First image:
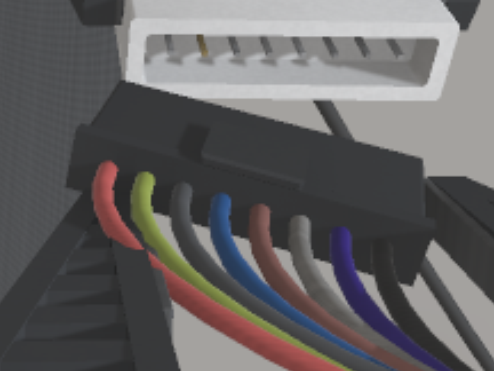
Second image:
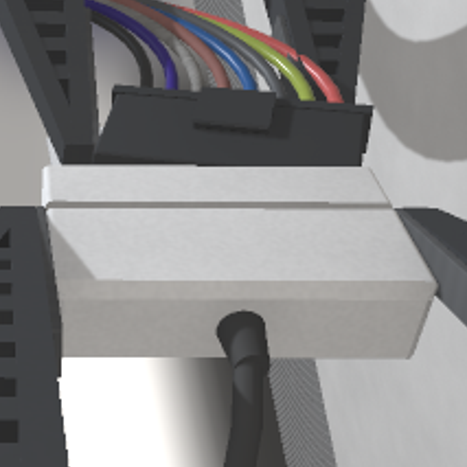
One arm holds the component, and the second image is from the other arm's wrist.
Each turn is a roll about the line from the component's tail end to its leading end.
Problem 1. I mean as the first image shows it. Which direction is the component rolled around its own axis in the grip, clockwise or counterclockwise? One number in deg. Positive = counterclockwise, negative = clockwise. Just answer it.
-9

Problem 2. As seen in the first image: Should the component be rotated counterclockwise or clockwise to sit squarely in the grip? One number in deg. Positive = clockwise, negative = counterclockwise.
-9

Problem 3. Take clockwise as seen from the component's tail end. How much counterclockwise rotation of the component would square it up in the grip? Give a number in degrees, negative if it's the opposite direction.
9

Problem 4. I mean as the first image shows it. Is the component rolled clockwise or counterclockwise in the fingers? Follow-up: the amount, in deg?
9° clockwise
